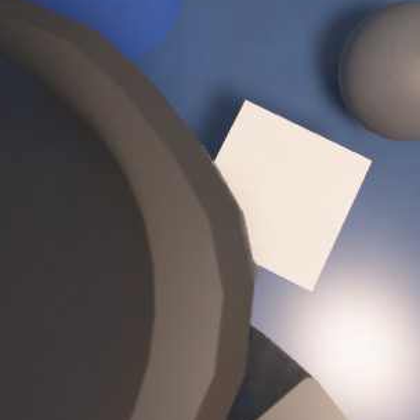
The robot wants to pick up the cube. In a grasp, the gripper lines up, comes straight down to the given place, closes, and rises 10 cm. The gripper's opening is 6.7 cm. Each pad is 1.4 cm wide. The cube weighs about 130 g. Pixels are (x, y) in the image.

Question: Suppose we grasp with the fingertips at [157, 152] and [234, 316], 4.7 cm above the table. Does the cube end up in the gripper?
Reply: No
